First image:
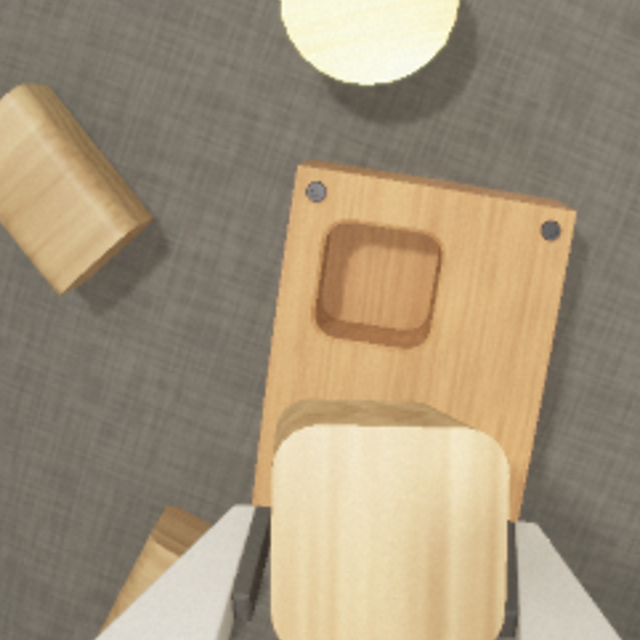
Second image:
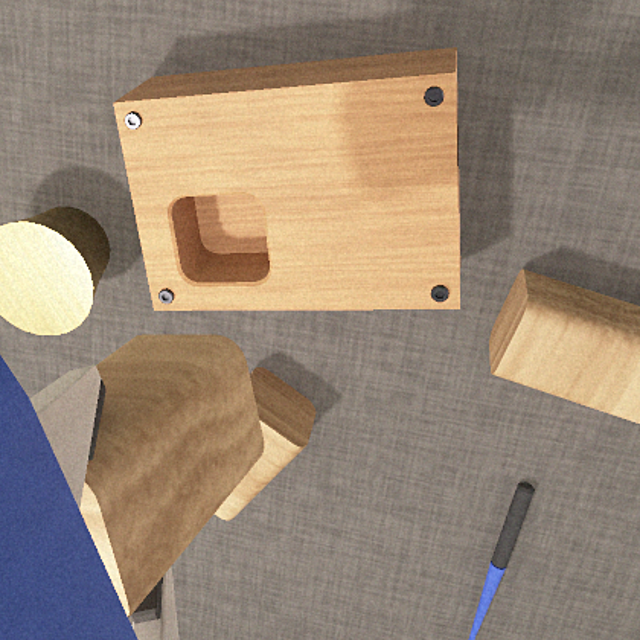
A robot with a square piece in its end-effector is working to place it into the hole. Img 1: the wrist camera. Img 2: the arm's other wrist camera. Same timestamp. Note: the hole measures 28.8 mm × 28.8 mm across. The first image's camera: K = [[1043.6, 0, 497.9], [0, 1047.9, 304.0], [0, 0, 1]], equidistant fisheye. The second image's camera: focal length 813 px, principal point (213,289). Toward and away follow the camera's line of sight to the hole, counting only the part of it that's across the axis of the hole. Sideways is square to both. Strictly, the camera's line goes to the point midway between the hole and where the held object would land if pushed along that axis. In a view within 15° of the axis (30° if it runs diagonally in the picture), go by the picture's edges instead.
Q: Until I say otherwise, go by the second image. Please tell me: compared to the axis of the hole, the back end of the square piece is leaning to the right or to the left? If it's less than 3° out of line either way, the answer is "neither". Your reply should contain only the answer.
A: Left

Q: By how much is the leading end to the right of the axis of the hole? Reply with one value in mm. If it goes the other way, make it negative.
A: 14

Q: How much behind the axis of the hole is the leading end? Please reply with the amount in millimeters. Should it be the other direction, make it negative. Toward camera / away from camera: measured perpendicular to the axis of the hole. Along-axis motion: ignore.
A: -12

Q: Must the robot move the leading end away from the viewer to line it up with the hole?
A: Yes

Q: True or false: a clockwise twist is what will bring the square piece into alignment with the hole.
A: True

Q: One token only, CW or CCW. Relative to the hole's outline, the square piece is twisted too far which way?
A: CCW
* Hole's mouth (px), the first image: (378,286)
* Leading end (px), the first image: (360,486)
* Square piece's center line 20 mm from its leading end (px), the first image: (371,506)
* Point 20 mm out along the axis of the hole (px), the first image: (375,301)
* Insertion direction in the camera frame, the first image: [-0.09, -0.18, 0.98]
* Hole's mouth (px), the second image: (219,241)
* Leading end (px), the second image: (193,398)
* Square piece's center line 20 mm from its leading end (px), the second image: (139,449)
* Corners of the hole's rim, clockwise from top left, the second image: (167,198), (260,194), (271,283), (182,284)
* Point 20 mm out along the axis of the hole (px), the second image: (201,269)
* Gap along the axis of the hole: 88 mm
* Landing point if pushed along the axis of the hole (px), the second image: (278,232)
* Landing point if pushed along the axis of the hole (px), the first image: (375,361)
